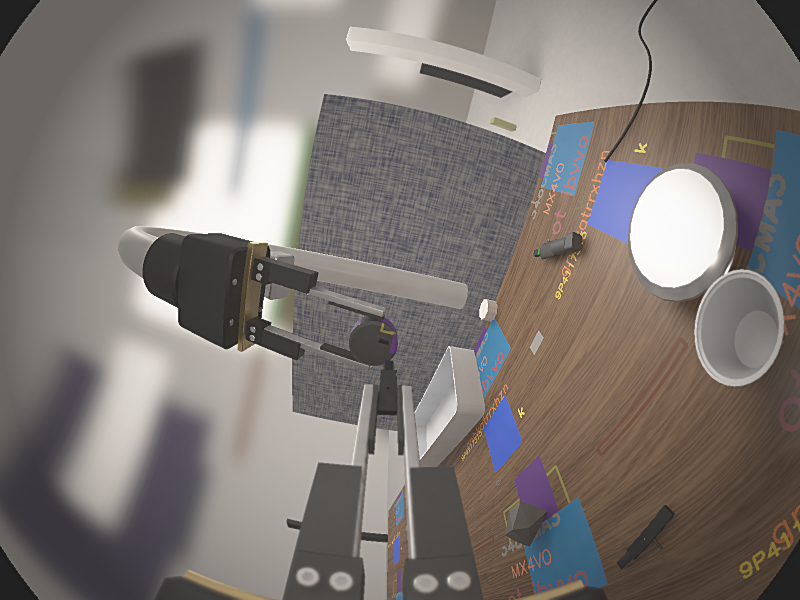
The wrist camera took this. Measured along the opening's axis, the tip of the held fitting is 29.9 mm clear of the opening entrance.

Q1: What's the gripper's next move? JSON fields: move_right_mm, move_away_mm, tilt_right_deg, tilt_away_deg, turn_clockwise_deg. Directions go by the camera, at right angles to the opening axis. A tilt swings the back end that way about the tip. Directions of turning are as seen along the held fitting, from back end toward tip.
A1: {"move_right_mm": -4.3, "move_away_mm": -0.8, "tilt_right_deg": 0, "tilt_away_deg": -2, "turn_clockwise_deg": 13}
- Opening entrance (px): [383, 341]
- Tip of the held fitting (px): [389, 362]
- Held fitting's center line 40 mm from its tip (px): [387, 401]
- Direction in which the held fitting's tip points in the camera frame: [-0.01, -0.30, 0.96]
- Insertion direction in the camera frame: [-0.02, -0.26, 0.97]
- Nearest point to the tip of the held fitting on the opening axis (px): [382, 360]
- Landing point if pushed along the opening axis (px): [389, 343]
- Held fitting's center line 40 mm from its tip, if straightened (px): [388, 398]
